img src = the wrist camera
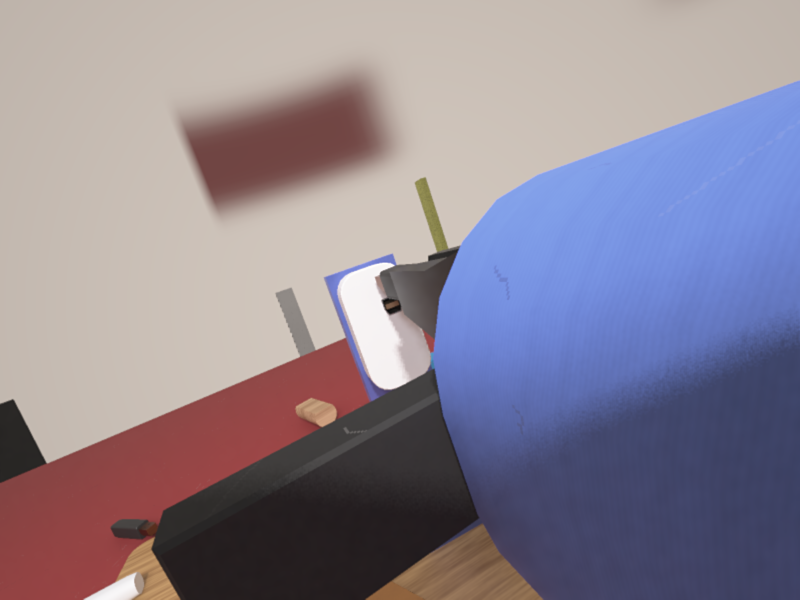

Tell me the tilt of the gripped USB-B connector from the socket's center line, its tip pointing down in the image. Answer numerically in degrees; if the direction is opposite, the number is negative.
-1.2

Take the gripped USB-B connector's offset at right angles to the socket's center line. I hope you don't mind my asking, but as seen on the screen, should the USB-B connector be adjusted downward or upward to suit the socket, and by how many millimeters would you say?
Downward, 11.0 mm

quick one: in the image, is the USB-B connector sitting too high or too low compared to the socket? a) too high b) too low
a
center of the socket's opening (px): [392, 304]
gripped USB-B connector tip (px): [384, 281]
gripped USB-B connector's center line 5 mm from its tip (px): [388, 281]
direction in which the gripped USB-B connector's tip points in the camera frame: [-0.34, -0.07, 0.94]
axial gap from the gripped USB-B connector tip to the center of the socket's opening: 3.9 mm
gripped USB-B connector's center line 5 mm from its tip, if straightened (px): [387, 281]
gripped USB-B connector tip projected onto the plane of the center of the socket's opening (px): [382, 281]
